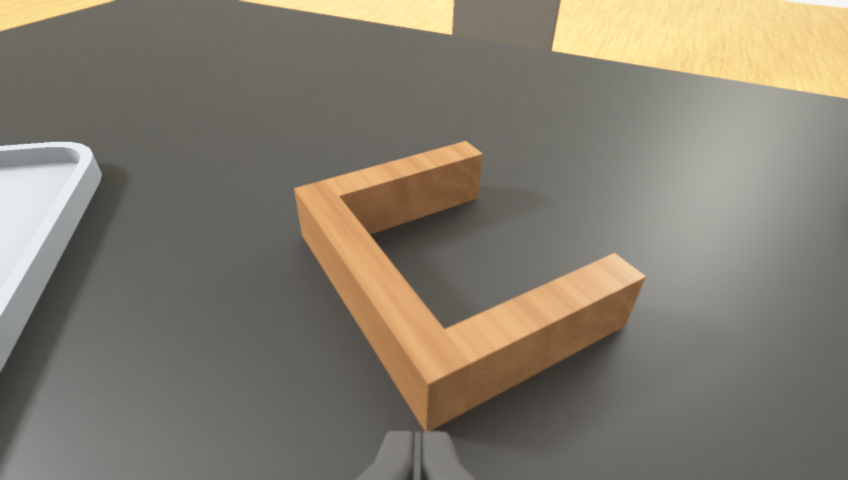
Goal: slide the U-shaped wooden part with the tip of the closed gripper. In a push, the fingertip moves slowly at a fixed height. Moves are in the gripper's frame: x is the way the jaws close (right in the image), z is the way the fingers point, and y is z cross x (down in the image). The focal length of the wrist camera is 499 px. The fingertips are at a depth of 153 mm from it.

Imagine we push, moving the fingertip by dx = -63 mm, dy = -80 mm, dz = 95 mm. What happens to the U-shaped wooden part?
It slides along with almost no turn.

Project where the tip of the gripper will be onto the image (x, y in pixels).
[295, 216]

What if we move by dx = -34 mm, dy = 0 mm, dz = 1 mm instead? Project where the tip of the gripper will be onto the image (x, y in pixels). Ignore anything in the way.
[306, 460]

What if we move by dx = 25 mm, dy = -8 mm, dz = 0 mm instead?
[498, 439]

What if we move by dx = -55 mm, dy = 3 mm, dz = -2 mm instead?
[236, 471]

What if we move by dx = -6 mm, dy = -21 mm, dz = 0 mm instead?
[398, 394]
